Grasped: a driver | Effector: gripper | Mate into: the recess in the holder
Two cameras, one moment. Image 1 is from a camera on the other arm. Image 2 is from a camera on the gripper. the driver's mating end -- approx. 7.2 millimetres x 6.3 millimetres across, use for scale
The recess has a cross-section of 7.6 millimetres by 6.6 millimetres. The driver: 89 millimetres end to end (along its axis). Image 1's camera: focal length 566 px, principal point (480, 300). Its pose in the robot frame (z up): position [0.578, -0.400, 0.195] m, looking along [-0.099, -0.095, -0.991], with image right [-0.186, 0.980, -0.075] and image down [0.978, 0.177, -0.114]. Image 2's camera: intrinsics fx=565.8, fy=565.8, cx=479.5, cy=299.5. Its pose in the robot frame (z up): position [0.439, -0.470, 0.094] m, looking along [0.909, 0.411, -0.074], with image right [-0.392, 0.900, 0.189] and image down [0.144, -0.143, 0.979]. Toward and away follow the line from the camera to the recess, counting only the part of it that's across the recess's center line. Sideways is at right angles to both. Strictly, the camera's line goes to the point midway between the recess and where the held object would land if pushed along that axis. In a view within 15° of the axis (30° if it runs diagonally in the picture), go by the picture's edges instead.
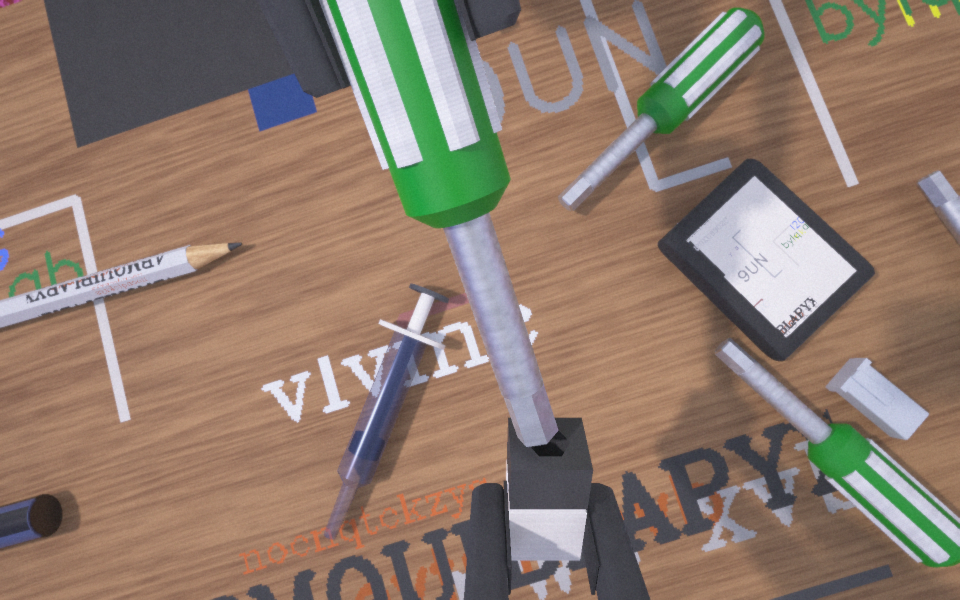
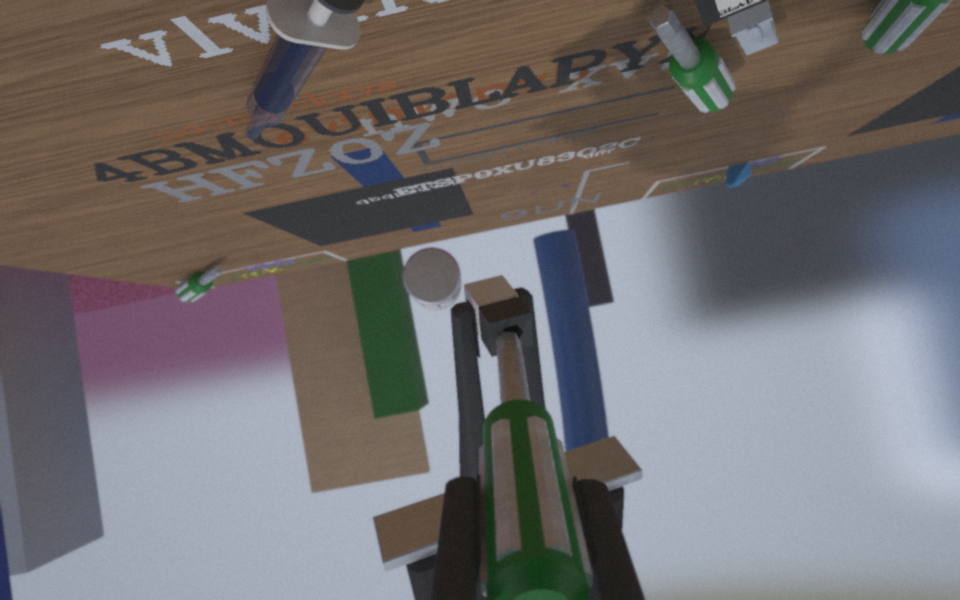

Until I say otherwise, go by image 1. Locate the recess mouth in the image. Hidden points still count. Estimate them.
(548, 442)

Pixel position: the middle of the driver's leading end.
(538, 435)

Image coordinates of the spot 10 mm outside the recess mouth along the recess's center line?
(552, 398)

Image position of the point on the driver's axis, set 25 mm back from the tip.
(495, 306)

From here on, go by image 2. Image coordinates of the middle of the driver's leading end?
(508, 341)

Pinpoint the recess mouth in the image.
(511, 334)

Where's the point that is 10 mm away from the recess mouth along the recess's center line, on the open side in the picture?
(524, 354)

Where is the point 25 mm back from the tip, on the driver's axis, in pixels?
(513, 386)

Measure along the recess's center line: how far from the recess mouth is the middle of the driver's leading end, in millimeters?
1.9 mm

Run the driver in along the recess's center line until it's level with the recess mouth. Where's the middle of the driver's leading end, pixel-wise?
(505, 337)

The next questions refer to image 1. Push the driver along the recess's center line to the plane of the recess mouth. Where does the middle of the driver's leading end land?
(538, 443)

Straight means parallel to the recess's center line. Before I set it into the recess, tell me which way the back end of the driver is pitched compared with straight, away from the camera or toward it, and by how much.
Away from the camera by 8°

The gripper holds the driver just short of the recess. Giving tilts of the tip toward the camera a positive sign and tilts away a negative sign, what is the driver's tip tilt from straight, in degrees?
+8°

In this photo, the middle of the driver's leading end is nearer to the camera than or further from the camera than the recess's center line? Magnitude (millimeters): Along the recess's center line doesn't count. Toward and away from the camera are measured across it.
0.7 mm nearer

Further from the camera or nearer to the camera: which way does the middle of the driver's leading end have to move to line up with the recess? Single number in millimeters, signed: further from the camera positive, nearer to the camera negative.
0.7

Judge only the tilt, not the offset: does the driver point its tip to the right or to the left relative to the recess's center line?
Right

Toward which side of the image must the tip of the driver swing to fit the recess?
Left

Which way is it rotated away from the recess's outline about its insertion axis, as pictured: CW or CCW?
CW

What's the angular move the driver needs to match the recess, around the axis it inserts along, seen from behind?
8 degrees counterclockwise

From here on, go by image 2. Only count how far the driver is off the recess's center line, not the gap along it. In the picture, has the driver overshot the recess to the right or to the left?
It has overshot to the left.

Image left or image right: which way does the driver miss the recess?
Image left
